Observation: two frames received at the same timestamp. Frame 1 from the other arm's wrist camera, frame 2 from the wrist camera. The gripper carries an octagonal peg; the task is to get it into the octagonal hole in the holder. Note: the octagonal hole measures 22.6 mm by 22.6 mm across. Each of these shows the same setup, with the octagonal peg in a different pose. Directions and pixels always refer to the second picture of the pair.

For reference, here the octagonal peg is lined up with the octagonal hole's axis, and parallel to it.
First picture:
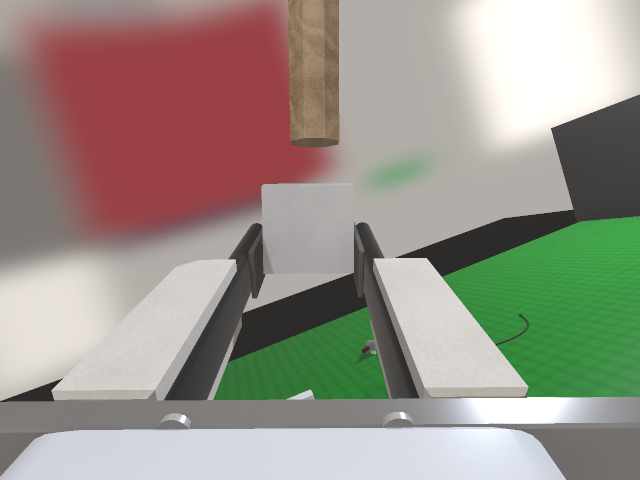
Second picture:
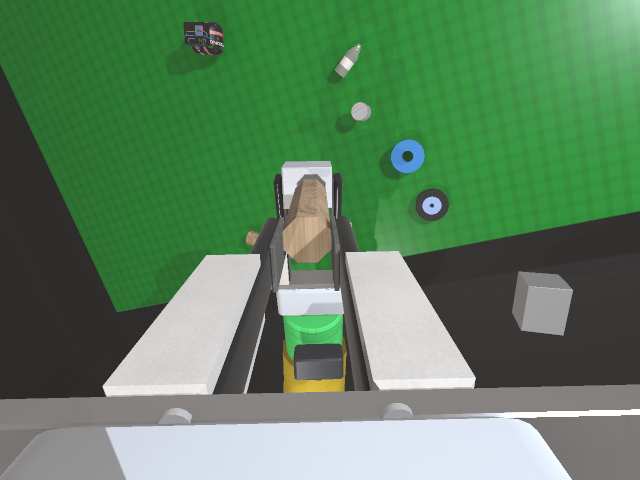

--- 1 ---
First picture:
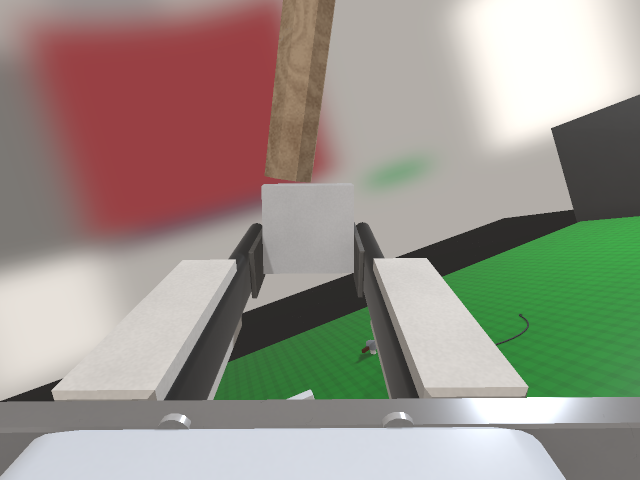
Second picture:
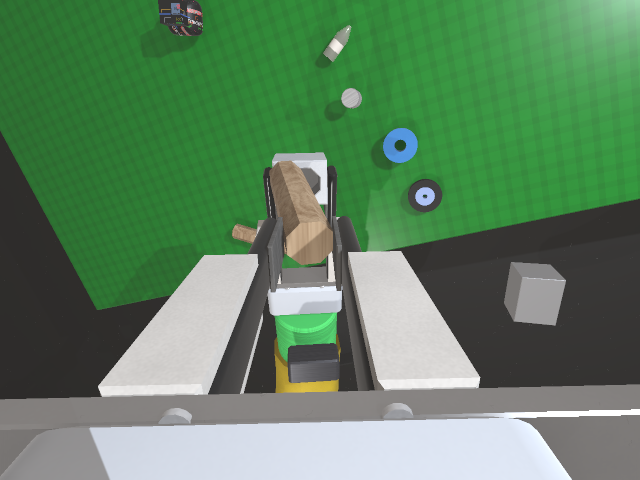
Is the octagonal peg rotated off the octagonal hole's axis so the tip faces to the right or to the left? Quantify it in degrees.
9 degrees left
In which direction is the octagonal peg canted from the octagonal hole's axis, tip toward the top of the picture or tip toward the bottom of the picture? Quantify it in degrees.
7 degrees up

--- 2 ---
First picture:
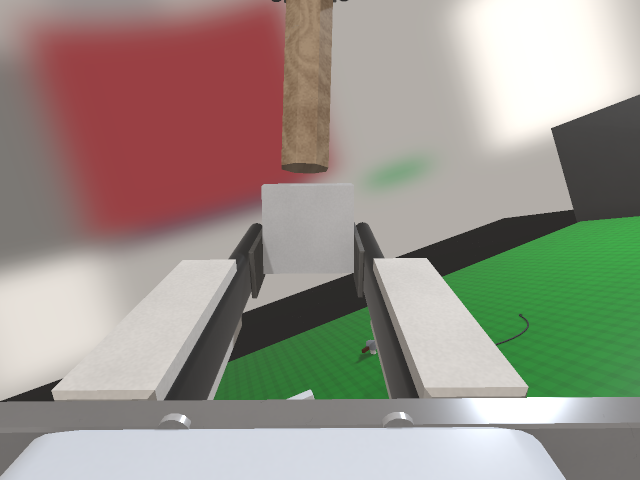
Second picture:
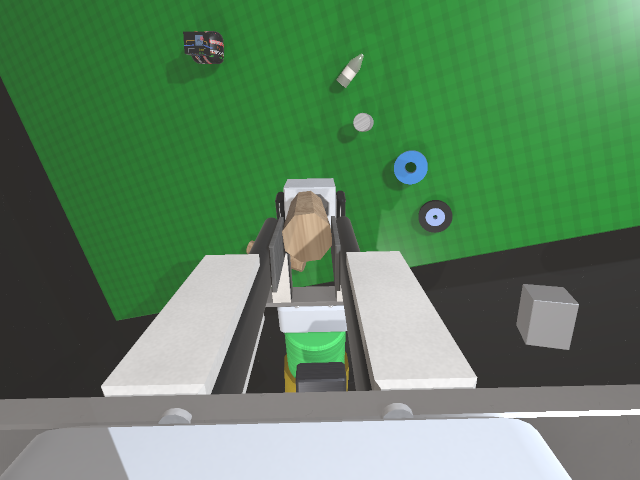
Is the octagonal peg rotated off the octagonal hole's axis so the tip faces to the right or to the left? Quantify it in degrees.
2 degrees left
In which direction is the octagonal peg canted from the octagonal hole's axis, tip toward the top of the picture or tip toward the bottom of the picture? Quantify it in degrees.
6 degrees down
